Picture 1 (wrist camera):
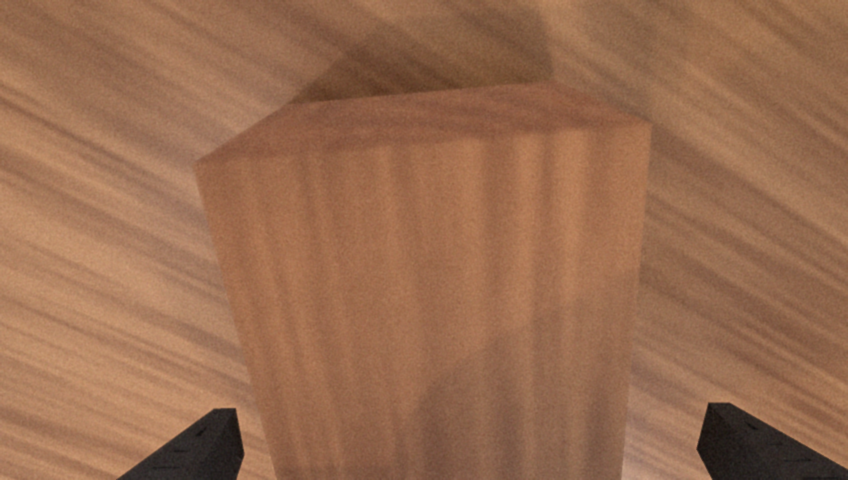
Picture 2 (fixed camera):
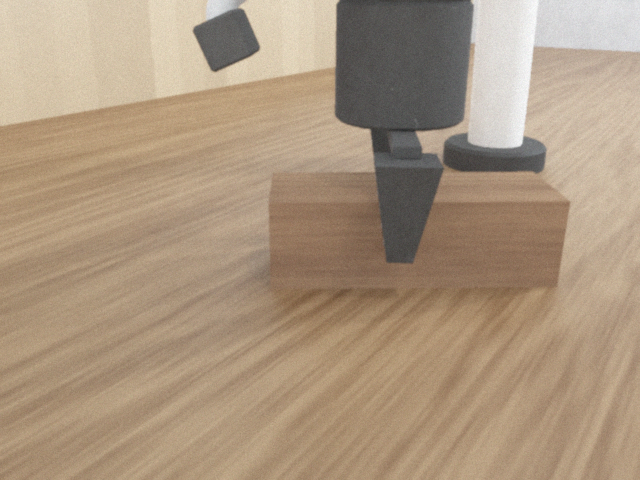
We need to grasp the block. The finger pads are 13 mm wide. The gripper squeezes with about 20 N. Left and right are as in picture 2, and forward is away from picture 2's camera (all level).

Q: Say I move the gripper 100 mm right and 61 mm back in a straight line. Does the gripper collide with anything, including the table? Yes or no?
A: Yes
